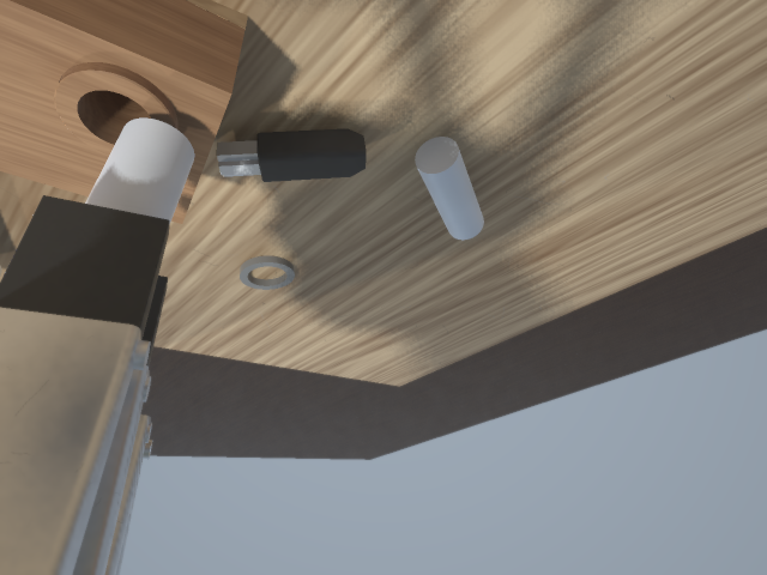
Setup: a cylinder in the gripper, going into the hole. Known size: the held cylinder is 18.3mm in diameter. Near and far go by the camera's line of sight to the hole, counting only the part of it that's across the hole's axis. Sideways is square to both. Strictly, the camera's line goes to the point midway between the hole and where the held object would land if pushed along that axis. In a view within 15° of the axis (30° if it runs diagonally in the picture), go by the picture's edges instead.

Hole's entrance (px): (116,120)
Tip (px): (159,146)
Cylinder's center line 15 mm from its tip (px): (141,187)
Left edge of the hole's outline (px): (77,104)
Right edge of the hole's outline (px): (153,135)
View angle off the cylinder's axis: 49 degrees
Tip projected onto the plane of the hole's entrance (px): (163,133)

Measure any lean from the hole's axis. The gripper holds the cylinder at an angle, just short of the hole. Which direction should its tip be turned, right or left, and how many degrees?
Left, 4 degrees
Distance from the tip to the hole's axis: 11 mm
